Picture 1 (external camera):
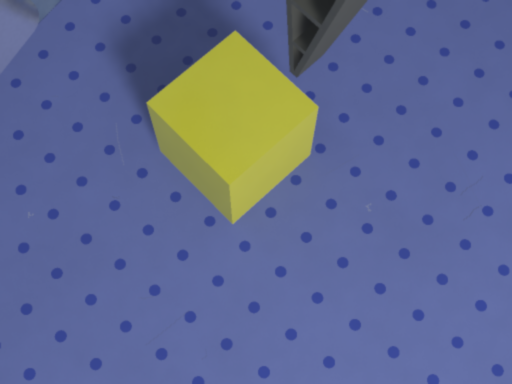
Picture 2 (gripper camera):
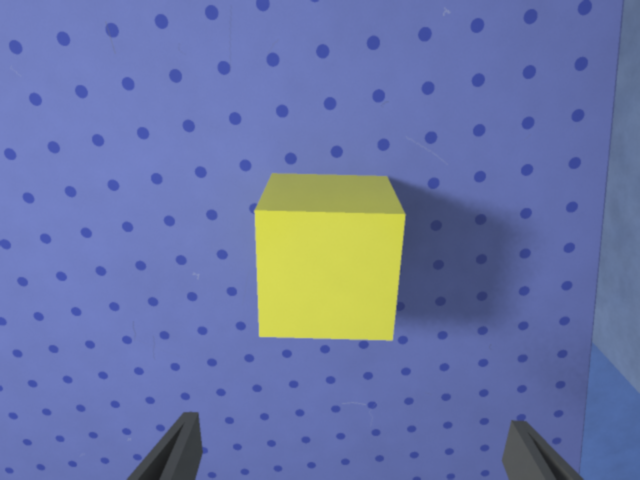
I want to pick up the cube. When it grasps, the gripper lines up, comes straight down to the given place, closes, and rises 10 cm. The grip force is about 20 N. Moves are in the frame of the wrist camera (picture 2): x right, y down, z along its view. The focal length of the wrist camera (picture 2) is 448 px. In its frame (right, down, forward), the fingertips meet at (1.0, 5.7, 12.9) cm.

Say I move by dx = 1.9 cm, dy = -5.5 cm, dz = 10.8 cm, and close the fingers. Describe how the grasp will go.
A finger hits the cube on the way in.

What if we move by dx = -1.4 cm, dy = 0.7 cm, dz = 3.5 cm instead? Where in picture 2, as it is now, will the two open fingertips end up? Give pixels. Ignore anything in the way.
(189, 410) and (429, 417)

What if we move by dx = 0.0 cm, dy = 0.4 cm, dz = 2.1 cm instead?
(217, 416) and (479, 423)
